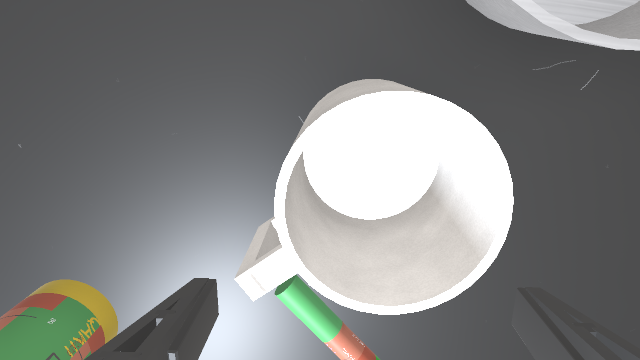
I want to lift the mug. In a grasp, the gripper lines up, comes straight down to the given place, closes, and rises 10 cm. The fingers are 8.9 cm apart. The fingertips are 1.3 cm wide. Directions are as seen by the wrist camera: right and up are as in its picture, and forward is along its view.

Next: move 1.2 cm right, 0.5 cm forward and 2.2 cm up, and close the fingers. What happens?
The fingers miss it, and close on air.

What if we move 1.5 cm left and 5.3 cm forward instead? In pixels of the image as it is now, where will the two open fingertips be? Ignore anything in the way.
[213, 262] and [420, 267]

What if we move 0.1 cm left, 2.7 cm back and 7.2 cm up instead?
[185, 26] and [563, 29]

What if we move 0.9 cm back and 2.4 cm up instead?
[210, 221] and [528, 228]
